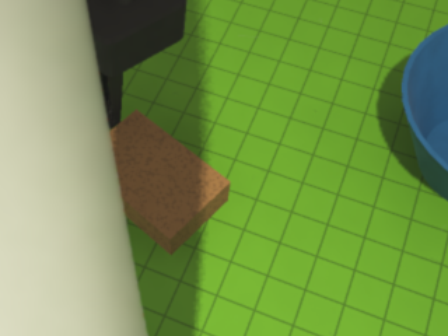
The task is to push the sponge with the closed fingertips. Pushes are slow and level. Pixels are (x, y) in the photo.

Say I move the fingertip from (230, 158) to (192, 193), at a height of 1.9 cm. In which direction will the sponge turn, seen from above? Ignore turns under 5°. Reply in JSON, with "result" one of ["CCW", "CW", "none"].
{"result": "CW"}
